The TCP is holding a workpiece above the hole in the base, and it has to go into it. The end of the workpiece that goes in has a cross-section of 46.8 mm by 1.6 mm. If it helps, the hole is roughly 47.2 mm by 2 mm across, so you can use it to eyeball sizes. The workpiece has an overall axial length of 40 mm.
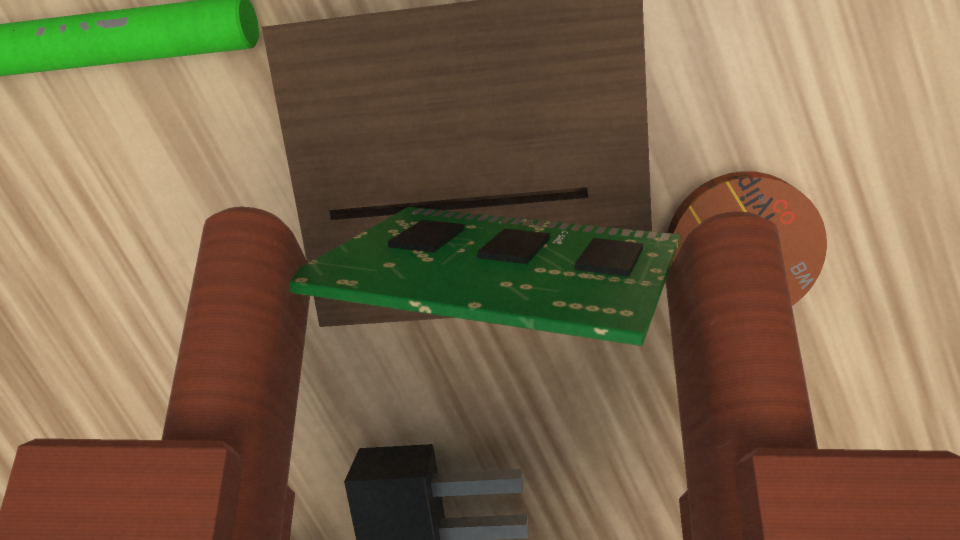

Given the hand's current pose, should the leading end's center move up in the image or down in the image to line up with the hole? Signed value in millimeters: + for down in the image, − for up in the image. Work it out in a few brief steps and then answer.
Leading end at (535, 224), hole at (456, 204)
Gap along the axis ≈ 8.9 mm
Pushed straight in, it lands at (536, 210)
Its miss has a component of 4.8 px down in the image
Scale that way ≈ 5.42 px/mm
Offset = 4.8 / 5.42 = 0.9 mm
=> -0.9

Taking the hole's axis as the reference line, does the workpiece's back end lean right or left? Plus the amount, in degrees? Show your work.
Leading end at (535, 224)
30 mm back along its center line: (472, 283)
If it were straight, that would be at (531, 285)
The difference has a component of 58.8 px left
At about 7.68 px/mm, that's 58.8 / 7.68 = 7.7 mm
Its back end leans asin(7.7 / 30) = 15° that way, so its leading end points right
=> Left, 15°

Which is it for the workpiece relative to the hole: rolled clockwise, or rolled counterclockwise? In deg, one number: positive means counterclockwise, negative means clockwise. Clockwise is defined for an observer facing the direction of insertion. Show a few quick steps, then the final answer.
Across its leading end, its midline runs from (410, 211) to (676, 238)
Matched to the hole, that would run from (411, 226) to (677, 221)
So it's rolled about 7° clockwise
=> -7

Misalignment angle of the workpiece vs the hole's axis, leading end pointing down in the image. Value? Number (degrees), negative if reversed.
-1
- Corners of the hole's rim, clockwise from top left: (329, 210), (587, 187), (587, 197), (331, 220)
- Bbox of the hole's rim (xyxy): [329, 187, 587, 220]
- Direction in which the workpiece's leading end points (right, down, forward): [0.35, -0.31, 0.88]
